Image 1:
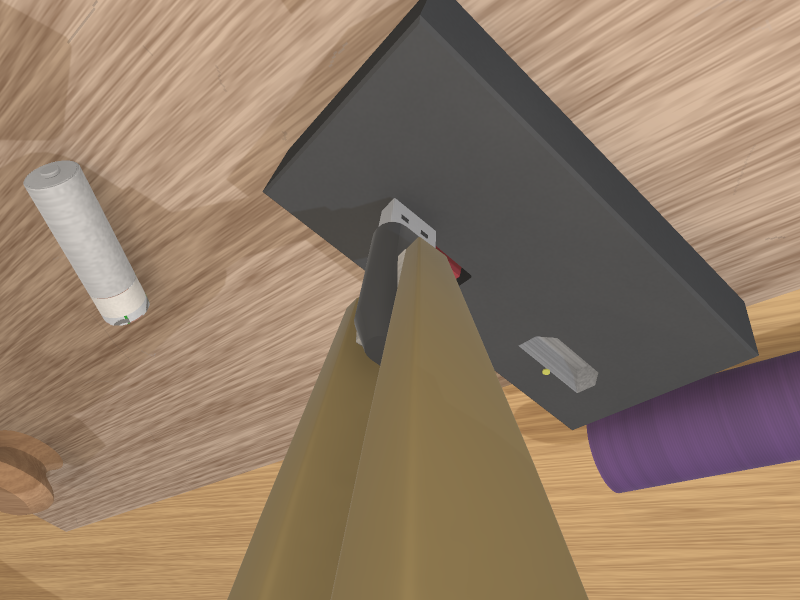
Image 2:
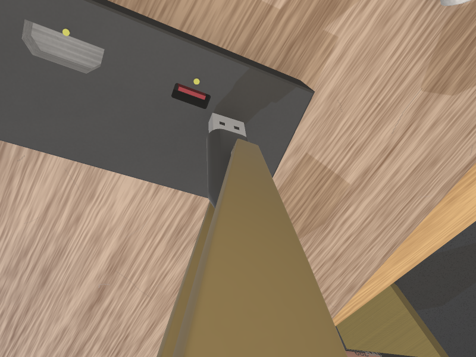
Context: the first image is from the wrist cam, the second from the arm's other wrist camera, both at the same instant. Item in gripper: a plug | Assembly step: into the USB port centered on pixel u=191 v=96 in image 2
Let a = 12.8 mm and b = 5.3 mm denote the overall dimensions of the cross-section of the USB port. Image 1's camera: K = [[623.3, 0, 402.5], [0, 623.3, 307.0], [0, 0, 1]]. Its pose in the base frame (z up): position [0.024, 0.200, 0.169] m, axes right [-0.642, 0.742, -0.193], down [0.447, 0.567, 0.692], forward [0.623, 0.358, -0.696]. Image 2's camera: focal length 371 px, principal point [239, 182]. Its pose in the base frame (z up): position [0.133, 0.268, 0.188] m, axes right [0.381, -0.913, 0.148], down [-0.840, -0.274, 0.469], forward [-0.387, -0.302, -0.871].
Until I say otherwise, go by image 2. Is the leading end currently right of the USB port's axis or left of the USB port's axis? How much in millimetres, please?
right, 9.6 mm

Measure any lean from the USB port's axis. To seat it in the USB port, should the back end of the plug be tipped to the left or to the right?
right

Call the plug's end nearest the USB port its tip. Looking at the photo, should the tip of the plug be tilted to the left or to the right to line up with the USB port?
To the left.

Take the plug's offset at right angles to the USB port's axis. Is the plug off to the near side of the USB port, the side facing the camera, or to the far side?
far

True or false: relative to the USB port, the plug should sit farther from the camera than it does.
False

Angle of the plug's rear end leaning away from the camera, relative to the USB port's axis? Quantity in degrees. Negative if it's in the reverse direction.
+11

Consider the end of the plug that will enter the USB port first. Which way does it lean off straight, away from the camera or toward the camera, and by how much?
Toward the camera, 11°

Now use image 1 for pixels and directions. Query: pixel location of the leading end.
[409, 221]

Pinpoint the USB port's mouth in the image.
[445, 265]

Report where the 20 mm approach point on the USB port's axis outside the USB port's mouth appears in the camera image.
[431, 328]

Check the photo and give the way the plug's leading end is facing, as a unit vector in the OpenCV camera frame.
[0.07, -0.57, 0.82]

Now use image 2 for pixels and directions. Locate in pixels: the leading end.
[226, 122]

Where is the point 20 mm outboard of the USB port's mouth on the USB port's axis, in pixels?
[193, 114]

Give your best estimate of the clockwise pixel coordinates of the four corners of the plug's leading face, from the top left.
[212, 112], [244, 122], [239, 132], [208, 122]

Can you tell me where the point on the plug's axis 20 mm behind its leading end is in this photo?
[229, 155]

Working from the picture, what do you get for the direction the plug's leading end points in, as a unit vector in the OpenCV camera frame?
[-0.08, -0.64, 0.76]

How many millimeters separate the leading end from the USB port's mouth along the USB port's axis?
1.6 mm

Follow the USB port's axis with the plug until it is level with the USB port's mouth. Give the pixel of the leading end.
[225, 121]

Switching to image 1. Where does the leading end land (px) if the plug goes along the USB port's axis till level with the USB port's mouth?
[410, 217]
